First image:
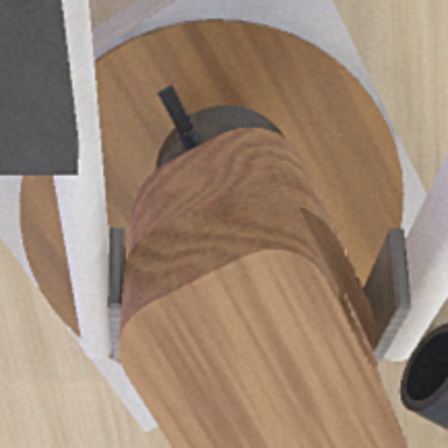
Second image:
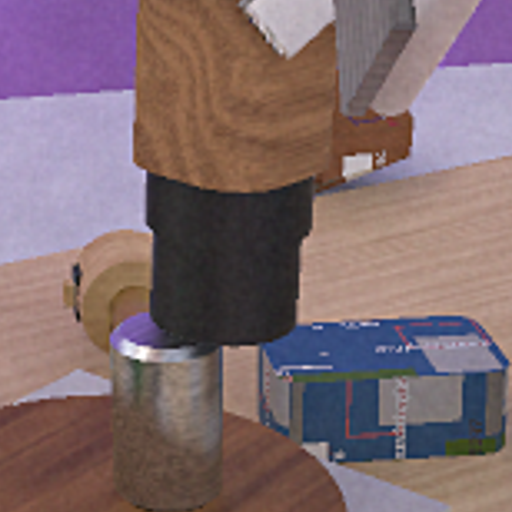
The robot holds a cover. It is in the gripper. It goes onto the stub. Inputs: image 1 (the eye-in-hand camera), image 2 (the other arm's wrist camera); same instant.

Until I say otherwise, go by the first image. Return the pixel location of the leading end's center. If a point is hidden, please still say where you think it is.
(224, 174)
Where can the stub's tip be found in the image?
(218, 224)
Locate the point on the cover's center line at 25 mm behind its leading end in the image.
(233, 222)
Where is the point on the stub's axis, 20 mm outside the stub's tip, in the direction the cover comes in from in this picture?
(225, 271)
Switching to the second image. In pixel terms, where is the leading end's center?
(222, 317)
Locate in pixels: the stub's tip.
(165, 329)
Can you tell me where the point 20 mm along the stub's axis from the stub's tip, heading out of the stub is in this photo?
(164, 220)
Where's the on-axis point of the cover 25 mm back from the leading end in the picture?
(229, 180)
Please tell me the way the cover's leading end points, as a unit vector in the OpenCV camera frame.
[0.00, 0.96, 0.29]
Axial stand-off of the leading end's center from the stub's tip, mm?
1 mm
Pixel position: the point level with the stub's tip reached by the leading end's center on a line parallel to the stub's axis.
(222, 322)
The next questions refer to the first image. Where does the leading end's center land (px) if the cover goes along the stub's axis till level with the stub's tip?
(223, 172)
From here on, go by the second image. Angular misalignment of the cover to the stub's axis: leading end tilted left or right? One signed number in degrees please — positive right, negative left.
-3
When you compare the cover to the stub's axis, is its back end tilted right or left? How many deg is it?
3° right
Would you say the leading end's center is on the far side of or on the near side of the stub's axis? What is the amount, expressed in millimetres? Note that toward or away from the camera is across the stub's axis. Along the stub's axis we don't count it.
3 mm to the far side
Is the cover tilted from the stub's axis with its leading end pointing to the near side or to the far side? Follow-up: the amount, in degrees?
1° to the near side
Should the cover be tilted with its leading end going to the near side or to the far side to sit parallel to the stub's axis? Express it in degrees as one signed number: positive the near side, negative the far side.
-1
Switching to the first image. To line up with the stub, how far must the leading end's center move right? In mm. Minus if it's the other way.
-2
